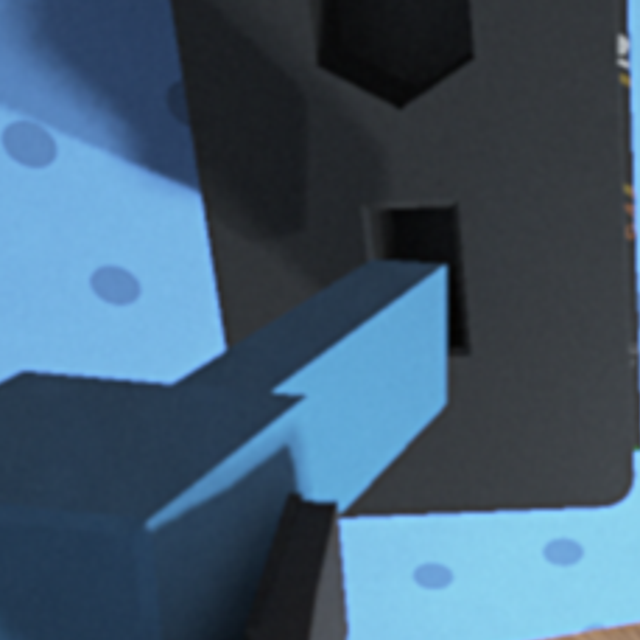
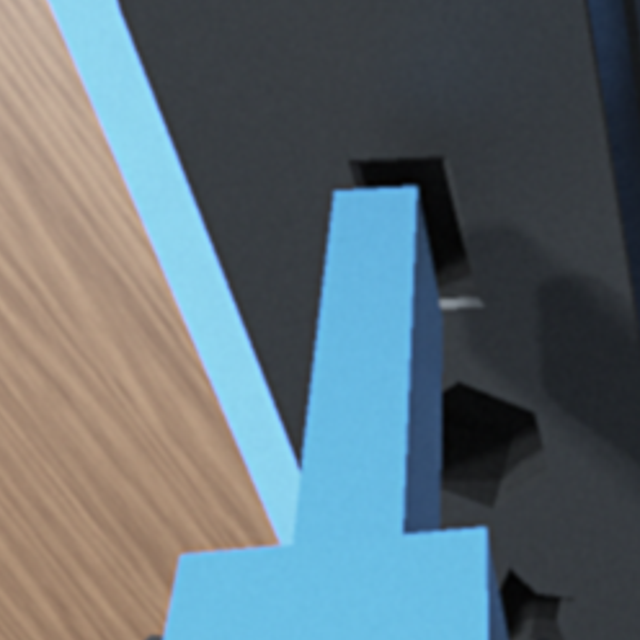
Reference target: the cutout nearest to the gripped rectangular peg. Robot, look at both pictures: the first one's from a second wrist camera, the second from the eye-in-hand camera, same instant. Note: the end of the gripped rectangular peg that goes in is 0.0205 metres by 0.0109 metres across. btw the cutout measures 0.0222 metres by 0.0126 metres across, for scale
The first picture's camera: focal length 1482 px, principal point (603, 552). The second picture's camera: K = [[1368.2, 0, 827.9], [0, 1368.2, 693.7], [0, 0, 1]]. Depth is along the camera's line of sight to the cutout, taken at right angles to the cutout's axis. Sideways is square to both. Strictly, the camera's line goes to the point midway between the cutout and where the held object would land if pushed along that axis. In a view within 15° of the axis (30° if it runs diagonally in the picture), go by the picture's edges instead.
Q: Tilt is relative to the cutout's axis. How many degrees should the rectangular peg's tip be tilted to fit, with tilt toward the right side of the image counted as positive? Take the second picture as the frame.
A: 10°
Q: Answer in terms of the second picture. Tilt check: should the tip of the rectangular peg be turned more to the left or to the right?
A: right
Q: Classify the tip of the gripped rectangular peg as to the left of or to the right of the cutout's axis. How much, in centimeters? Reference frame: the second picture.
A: 0.2 cm left
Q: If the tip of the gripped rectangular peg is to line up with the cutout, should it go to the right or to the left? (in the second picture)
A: Right
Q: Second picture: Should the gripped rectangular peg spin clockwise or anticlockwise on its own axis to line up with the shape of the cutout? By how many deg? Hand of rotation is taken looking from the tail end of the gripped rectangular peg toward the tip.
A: 4 degrees anticlockwise
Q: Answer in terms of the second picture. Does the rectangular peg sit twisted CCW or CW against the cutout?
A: It sits twisted 4° CW.
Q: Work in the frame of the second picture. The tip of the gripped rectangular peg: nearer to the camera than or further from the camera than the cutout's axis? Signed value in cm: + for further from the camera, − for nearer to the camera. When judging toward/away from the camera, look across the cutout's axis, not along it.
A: -0.3
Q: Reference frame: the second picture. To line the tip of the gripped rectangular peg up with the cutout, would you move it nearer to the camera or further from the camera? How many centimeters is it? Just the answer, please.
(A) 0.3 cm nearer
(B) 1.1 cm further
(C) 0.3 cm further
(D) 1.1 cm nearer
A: C
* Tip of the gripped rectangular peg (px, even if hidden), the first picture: (411, 330)
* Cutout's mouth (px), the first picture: (417, 281)
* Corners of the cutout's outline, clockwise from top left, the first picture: (368, 210), (451, 206), (464, 350), (384, 353)
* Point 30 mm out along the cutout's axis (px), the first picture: (391, 340)
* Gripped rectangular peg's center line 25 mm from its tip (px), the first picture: (355, 377)
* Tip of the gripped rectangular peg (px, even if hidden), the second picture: (391, 253)
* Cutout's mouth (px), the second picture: (418, 236)
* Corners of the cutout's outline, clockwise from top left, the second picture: (356, 166), (441, 162), (476, 301), (397, 304)
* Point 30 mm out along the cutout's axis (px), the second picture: (372, 341)
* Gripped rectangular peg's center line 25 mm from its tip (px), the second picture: (385, 353)
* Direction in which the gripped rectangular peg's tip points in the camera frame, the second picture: [-0.18, -0.73, 0.66]
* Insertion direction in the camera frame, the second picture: [0.00, -0.71, 0.70]
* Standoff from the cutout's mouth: 1.3 cm
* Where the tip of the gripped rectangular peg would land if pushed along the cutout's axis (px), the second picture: (410, 211)
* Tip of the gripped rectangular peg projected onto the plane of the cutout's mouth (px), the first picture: (421, 306)
